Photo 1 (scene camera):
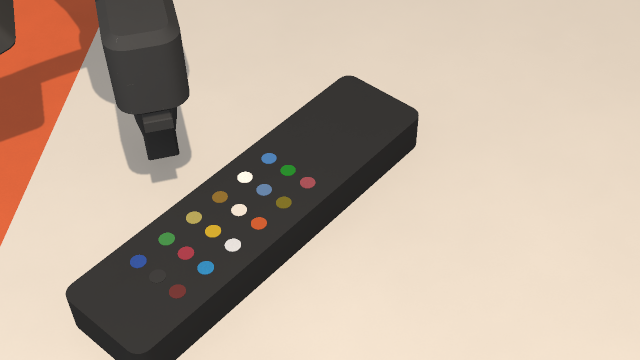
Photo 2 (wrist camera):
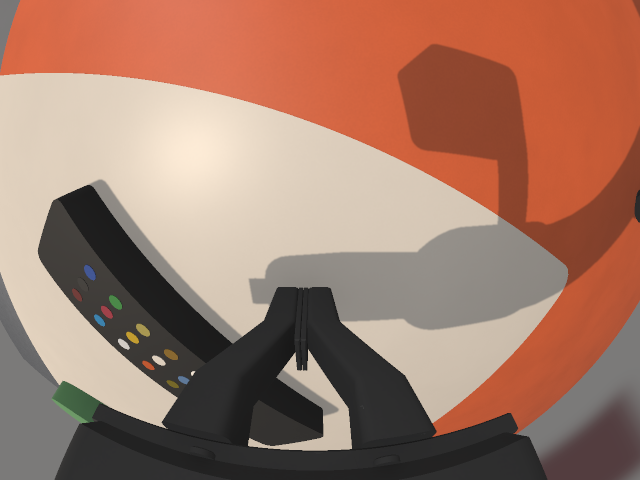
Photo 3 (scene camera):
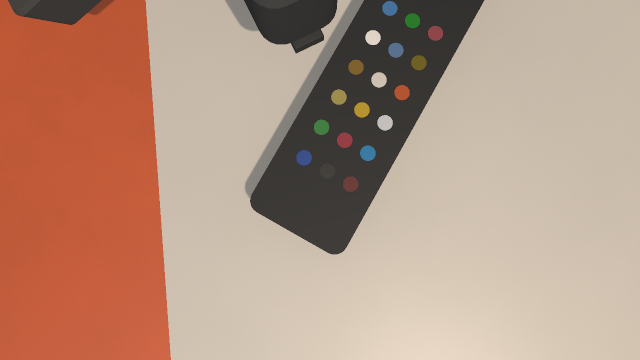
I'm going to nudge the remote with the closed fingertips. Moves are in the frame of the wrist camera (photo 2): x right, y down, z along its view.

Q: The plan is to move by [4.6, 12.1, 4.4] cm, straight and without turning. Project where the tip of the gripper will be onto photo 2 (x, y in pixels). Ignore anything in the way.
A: [375, 442]

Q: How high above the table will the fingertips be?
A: 1.7 cm

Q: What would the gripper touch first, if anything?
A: Nothing

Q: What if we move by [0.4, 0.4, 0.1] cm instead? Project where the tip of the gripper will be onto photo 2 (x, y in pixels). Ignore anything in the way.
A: [314, 313]

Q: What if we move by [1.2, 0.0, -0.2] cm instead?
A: [336, 305]
